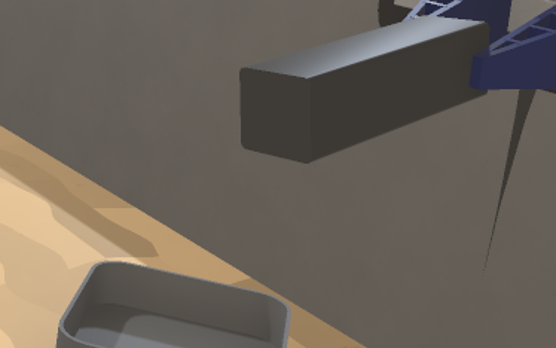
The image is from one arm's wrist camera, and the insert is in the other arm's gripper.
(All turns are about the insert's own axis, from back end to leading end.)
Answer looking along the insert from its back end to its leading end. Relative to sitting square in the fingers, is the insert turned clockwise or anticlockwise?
clockwise

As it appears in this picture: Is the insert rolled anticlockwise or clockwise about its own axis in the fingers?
anticlockwise

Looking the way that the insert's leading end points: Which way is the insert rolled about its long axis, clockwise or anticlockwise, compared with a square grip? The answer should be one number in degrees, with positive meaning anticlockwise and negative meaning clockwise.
-7.2

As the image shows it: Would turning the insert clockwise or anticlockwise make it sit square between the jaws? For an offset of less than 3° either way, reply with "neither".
clockwise
